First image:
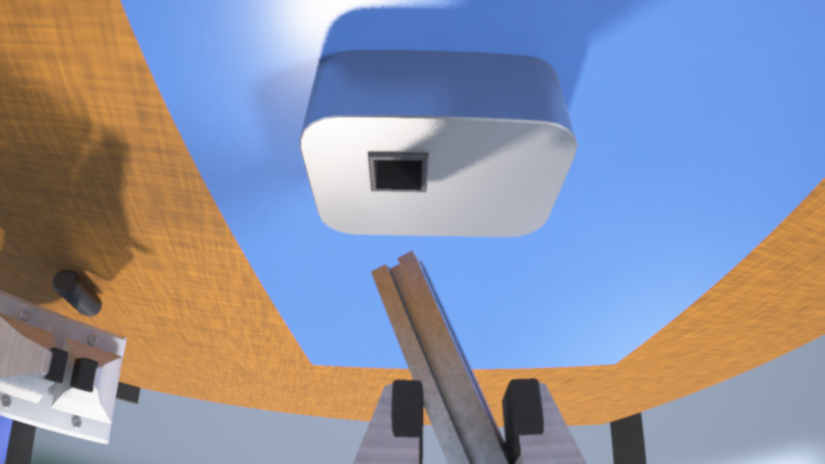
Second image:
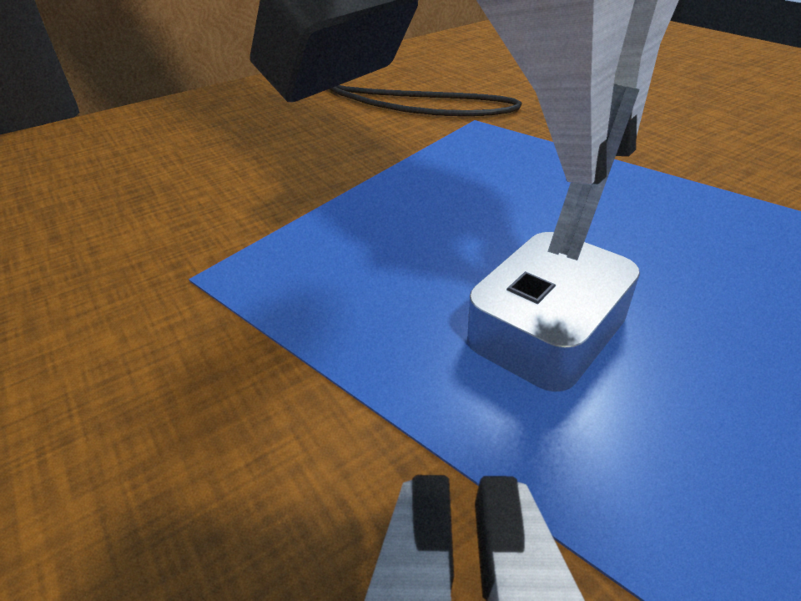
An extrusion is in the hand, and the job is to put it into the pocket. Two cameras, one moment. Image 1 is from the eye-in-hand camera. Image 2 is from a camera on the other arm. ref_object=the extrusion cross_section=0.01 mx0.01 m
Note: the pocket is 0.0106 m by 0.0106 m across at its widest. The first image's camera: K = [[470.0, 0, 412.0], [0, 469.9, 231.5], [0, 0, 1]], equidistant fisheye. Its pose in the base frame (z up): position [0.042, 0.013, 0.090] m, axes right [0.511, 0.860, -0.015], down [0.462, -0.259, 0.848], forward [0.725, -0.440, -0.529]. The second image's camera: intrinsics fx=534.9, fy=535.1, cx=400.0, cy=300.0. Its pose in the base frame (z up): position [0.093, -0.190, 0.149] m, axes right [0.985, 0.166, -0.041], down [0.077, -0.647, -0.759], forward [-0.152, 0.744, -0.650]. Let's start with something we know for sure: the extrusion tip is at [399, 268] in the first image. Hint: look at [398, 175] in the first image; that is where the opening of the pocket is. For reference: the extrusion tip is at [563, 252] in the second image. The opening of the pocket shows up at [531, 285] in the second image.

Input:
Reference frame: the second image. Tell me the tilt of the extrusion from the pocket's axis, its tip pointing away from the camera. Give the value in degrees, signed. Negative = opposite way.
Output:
-20

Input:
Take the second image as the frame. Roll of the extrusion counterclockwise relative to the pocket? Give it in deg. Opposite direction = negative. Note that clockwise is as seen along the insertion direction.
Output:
+19

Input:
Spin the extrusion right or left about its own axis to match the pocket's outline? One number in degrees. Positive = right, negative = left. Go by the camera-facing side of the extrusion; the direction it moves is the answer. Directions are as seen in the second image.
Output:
-19

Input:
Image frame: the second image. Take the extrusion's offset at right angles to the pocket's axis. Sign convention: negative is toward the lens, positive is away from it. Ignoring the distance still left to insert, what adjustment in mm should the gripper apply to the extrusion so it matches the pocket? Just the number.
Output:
3.2

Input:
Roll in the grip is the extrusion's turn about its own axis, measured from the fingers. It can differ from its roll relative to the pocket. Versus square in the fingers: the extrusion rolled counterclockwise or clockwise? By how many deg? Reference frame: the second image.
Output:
counterclockwise, 18°
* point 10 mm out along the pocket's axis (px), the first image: [396, 212]
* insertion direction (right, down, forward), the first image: [0.02, -0.85, 0.53]
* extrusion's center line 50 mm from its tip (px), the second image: [617, 97]
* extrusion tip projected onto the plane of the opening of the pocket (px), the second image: [555, 294]
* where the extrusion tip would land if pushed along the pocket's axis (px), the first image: [401, 199]
